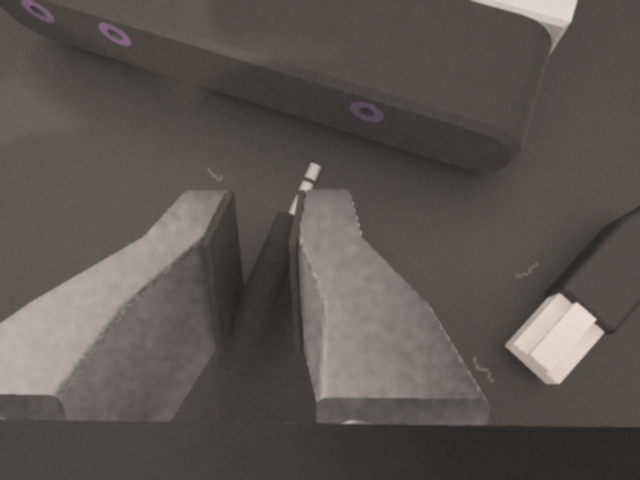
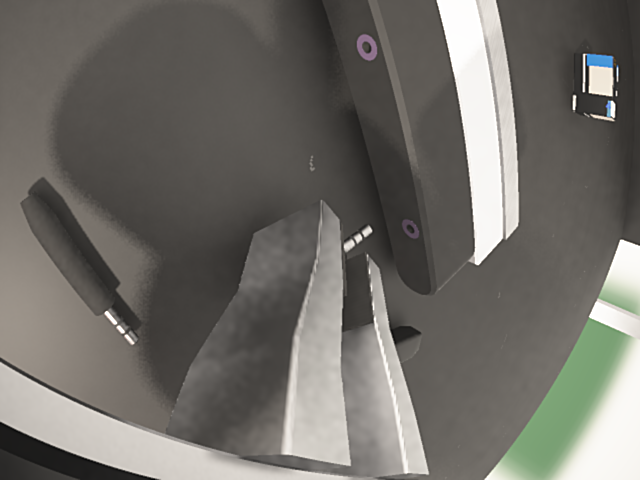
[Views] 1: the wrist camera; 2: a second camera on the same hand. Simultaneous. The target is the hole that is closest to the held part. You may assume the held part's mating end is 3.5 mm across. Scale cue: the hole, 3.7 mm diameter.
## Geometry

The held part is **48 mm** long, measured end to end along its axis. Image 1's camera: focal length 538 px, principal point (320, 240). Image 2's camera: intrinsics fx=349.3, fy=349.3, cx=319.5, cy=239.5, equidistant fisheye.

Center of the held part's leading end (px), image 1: (316, 165)
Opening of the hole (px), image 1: (366, 111)
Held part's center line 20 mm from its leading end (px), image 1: (282, 244)
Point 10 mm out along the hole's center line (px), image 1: (351, 151)
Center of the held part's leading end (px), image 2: (368, 228)
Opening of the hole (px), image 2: (410, 228)
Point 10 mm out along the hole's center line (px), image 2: (391, 244)
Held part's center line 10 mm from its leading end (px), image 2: (347, 244)
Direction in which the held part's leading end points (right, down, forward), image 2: [0.73, -0.53, 0.43]
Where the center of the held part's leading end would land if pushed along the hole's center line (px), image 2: (396, 208)
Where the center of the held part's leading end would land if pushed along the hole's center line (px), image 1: (336, 113)
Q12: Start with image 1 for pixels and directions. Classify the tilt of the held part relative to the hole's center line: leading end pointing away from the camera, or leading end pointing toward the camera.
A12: Away
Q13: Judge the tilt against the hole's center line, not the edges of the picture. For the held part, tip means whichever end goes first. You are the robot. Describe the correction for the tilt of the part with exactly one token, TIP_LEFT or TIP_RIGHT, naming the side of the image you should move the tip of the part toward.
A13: TIP_LEFT
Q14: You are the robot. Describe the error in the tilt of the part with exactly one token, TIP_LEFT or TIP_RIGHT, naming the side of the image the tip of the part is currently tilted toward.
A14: TIP_RIGHT
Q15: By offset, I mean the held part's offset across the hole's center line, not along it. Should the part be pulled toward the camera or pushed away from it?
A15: pulled
